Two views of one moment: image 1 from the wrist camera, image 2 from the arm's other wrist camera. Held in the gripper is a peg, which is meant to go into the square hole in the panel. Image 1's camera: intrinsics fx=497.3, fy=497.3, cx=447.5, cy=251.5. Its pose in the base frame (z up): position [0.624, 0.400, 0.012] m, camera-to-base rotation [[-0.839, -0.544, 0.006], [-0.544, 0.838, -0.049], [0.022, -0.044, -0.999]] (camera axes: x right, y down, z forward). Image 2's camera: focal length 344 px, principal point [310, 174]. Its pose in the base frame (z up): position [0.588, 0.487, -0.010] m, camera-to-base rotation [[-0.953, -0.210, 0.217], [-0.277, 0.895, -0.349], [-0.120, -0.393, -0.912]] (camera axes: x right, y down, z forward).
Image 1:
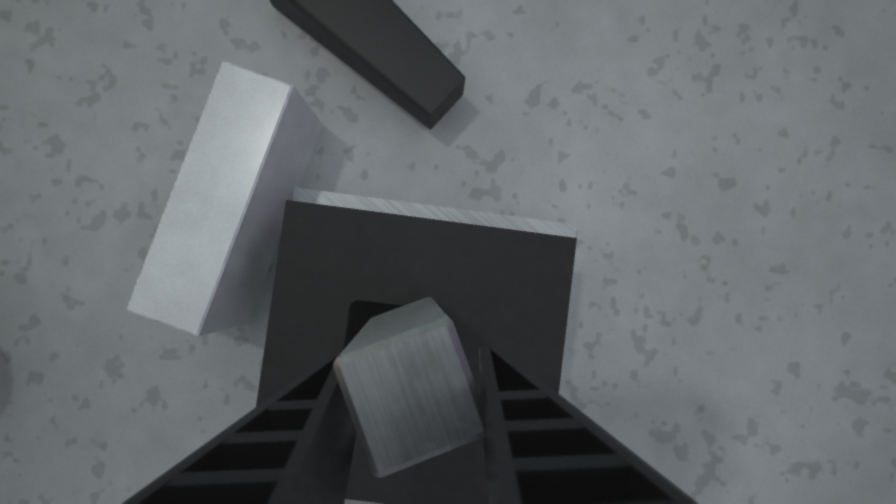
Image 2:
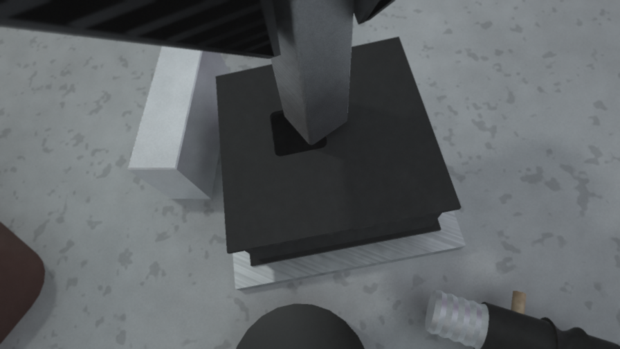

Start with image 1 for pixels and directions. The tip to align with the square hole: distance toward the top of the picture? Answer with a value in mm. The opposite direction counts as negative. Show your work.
Tip at [411, 338], square hole at [382, 341]
Gap along the axis ≈ 1.8 mm
Pushed straight in, it lands at [411, 337]
Its miss has a component of 3.3 px toward the top of the picture
Scale that way ≈ 3.62 px/mm
Offset = 3.3 / 3.62 = 0.9 mm
So: -0.9
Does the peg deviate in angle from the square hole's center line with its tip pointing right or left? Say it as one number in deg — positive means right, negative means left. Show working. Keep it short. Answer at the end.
Tip at [411, 338]
50 mm back along its center line: [412, 376]
If it were straight, that would be at [396, 375]
The difference has a component of 15.5 px right
At about 5.73 px/mm, that's 15.5 / 5.73 = 2.7 mm
Its back end leans asin(2.7 / 50) = 3° that way, so its tip points left
So: -3
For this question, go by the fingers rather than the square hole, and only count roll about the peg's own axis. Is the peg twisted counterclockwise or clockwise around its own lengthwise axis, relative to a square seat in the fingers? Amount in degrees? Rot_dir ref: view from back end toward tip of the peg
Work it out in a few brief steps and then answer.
Across its tip, its midline runs from [383, 349] to [439, 328]
Square in the fingers, that would run from [381, 340] to [440, 337]
So it's rolled about 17° counterclockwise
So: 17° counterclockwise
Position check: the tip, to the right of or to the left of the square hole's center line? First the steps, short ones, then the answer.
Tip at [411, 338], square hole at [382, 341]
Gap along the axis ≈ 1.8 mm
Pushed straight in, it lands at [411, 337]
Its miss has a component of 29.2 px right
Scale that way ≈ 3.6 px/mm
Offset = 29.2 / 3.6 = 8.1 mm
So: Right
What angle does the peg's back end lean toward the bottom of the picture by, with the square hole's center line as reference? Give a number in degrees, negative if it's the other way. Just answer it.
0
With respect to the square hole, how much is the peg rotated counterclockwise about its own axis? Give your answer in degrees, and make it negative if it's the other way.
+27
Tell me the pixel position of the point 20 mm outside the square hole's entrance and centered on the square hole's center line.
[373, 352]
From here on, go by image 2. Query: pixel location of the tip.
[315, 118]
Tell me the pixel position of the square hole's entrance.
[297, 129]
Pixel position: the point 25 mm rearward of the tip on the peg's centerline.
[311, 76]
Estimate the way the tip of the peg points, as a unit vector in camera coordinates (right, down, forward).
[0.07, 0.41, 0.91]
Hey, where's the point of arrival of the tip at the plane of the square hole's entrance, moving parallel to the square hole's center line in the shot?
[316, 121]
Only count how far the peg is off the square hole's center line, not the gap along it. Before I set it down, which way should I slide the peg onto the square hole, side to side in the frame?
Left
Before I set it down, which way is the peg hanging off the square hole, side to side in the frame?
Right
